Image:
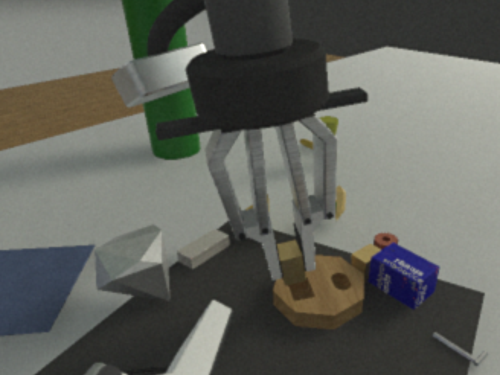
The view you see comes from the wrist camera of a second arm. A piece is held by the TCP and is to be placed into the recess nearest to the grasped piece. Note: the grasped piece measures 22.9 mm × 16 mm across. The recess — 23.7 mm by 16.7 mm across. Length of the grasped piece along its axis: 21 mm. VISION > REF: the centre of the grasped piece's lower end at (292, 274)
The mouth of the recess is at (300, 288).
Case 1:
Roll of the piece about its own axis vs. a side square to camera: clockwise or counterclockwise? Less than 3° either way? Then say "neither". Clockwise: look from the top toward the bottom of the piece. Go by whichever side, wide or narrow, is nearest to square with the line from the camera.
Counterclockwise

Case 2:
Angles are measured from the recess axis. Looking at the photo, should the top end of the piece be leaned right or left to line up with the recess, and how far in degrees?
Right, 8°

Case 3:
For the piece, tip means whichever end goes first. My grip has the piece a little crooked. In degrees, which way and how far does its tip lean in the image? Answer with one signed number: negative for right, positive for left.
-8°

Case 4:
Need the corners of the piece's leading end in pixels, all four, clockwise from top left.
(279, 269), (299, 263), (306, 280), (285, 286)

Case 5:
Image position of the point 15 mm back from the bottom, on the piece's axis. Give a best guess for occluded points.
(289, 257)

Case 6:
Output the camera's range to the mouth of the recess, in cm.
32.0 cm

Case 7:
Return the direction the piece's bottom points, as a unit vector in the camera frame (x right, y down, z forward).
[0.12, 0.88, 0.46]

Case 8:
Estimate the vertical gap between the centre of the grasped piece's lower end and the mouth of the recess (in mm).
15 mm

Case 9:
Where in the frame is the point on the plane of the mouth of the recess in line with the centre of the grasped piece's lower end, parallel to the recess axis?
(292, 289)
